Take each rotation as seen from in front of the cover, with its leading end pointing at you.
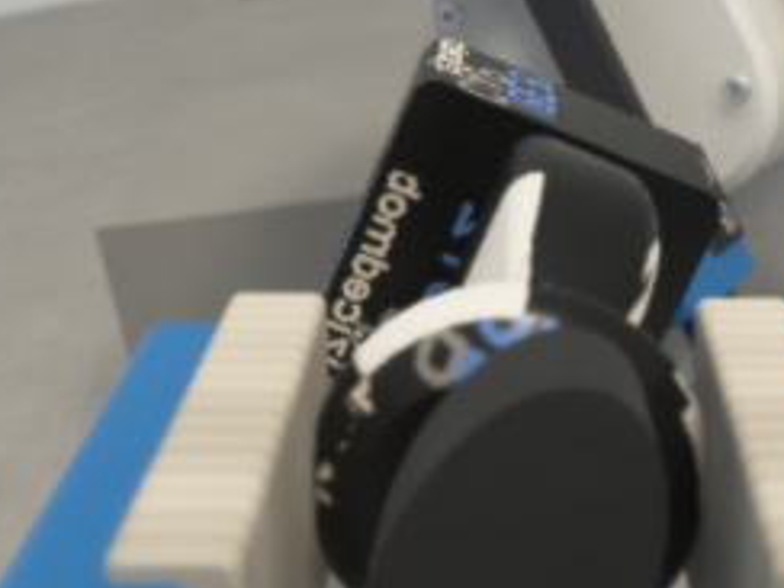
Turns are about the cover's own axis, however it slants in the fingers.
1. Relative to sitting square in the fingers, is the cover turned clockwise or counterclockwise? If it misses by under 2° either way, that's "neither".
Counterclockwise

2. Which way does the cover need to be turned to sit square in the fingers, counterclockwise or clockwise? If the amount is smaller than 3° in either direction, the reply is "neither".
Clockwise
